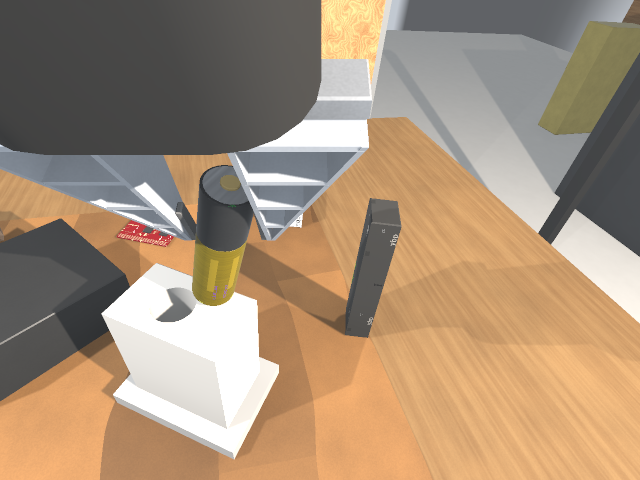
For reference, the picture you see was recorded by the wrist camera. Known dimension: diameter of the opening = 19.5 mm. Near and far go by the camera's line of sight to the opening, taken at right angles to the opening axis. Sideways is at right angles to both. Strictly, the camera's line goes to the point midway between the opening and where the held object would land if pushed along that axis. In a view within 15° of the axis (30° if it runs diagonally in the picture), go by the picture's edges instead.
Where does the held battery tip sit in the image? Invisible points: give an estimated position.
(213, 287)

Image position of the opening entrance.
(173, 304)

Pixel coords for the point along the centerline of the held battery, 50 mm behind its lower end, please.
(225, 215)

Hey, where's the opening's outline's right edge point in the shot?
(196, 298)

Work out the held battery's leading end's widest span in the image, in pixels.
43 px

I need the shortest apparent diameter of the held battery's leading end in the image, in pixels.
36 px

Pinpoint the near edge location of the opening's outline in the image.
(175, 321)

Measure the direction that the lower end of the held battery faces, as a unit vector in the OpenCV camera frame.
[-0.30, 0.60, 0.75]

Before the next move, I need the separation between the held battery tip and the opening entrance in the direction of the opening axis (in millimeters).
5 mm

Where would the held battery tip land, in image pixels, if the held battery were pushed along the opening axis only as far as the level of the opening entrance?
(214, 295)

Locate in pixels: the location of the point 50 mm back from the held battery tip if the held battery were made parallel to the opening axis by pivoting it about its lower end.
(199, 194)

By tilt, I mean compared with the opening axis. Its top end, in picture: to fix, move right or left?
left

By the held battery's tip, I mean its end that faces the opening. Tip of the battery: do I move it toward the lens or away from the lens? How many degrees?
Toward the lens, 14°

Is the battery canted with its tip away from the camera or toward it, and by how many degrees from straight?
Tip away from the camera, 14°

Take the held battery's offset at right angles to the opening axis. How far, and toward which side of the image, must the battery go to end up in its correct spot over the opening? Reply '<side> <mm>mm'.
left 18mm

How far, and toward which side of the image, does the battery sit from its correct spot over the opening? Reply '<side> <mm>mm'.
right 18mm
